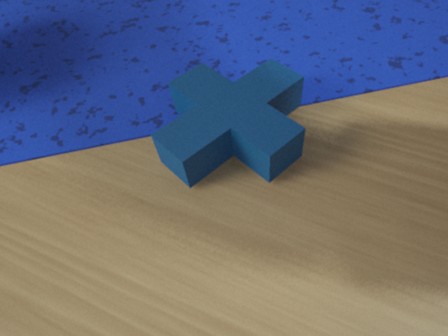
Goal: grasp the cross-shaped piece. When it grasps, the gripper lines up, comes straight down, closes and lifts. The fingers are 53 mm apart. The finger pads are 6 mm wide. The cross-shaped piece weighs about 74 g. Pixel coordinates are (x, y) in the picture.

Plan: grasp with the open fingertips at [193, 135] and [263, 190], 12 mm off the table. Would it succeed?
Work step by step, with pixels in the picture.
Way in: a finger hits the cross-shaped piece at [186, 125].
Answer: No.
